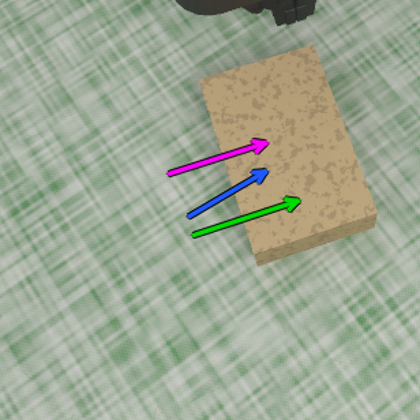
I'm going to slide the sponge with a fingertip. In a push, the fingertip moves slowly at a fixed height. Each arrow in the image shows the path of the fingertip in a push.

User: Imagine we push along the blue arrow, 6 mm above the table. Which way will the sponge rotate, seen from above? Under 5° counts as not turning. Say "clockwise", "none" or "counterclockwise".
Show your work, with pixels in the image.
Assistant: The push goes from (189, 216) to (265, 171).
In the image, it goes mostly right.
The center of mass is at (286, 153). Projected to the push's height, it's at (286, 158).
The push's line passes through the center of mass.
Pushing right, through the center of mass, slides it with almost no turn.
Answer: none
